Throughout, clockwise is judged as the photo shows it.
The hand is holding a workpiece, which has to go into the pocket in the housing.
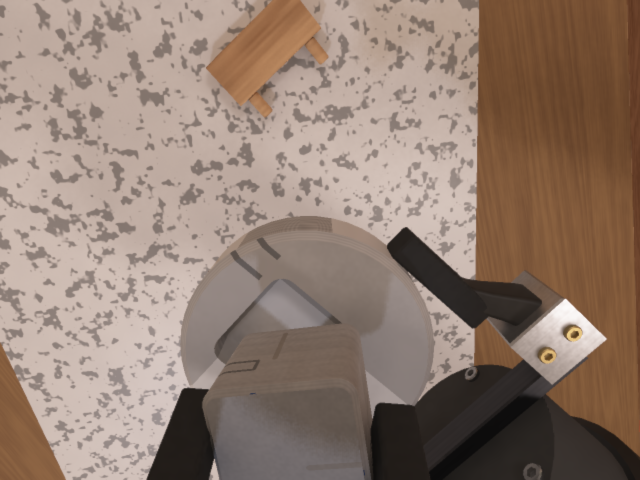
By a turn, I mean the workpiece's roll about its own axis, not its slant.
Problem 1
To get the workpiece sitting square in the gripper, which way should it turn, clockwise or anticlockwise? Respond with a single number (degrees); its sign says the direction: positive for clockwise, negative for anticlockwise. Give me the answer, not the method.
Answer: 14.0
